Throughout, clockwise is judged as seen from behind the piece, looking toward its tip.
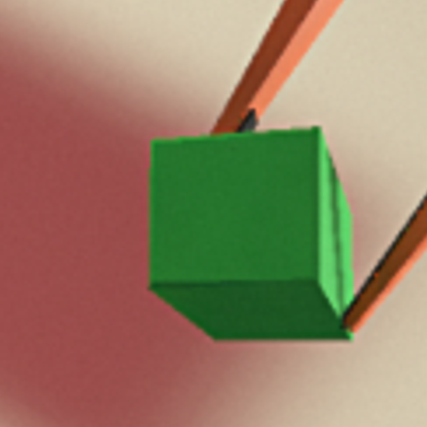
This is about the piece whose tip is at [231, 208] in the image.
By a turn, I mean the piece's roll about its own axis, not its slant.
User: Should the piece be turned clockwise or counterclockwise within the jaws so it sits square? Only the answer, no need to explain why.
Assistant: counterclockwise
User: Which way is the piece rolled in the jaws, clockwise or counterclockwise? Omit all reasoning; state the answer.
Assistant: clockwise
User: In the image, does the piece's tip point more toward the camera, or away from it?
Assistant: toward
